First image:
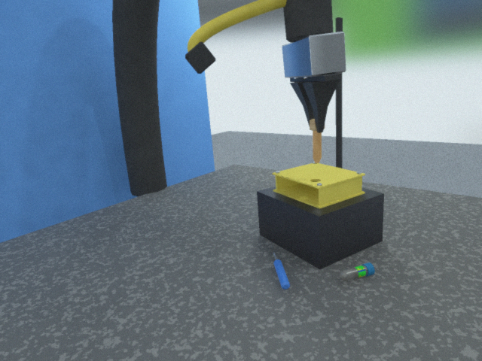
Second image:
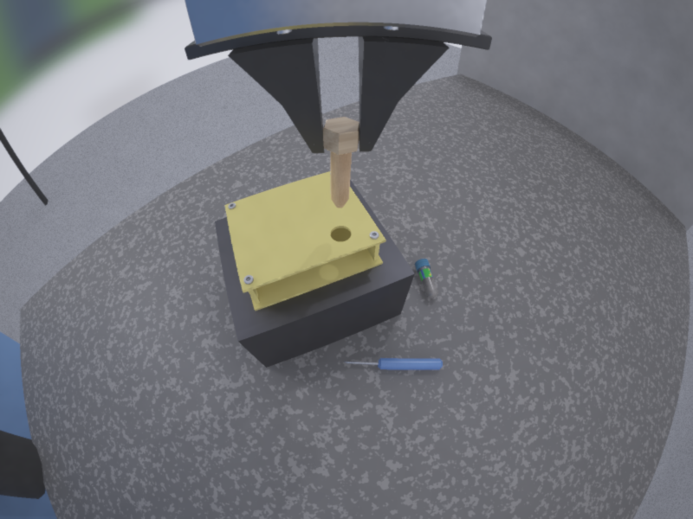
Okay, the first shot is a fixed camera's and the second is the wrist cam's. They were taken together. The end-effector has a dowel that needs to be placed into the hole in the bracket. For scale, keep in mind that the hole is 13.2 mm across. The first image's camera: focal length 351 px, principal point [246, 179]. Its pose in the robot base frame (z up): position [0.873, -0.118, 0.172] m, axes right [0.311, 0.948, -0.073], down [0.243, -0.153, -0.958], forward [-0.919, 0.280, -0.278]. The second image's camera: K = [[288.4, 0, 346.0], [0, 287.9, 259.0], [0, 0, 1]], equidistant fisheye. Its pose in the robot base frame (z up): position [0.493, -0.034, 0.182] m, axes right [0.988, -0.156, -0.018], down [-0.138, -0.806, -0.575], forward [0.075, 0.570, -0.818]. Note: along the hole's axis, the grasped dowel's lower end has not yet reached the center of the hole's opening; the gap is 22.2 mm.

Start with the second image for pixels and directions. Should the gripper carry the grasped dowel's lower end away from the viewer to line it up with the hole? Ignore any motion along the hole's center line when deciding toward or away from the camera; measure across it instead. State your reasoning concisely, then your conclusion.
The second image: bottom at [339, 205], hole at [340, 233]
The first image: bottom at [317, 162], hole at [315, 180]
Let g be the gap along the axis, d the offset away from the second image's camera, and s the offset to the right in the second image
s ≈ 0.2 mm
In the second image it looks 16.3 mm out along the axis: 0.65 g + 0.76 d = 16.3
In the first image it looks 21.5 mm out along the axis: 0.96 g + 0.11 d - 0.27 s = 21.5
Solving: g = 22.2 mm, d = 2.5 mm
=> no
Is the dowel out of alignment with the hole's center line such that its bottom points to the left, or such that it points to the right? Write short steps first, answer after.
Bottom at [339, 205]
50 mm back along its center line: [341, 127]
If it were straight, that would be at [335, 127]
The difference has a component of 5.9 px to the right
At about 2.21 px/mm, that's 5.9 / 2.21 = 2.7 mm
Its back end leans asin(2.7 / 50) = 3° that way, so its bottom points to the left
=> left
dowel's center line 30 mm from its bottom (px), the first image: [317, 138]
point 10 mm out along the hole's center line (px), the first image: [315, 172]
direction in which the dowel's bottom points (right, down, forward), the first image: [0.06, 0.94, 0.33]
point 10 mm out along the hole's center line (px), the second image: [340, 222]
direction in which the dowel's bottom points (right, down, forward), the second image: [-0.04, 0.58, 0.82]
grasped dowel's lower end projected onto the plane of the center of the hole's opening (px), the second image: [341, 230]
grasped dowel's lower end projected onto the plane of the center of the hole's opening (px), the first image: [317, 180]
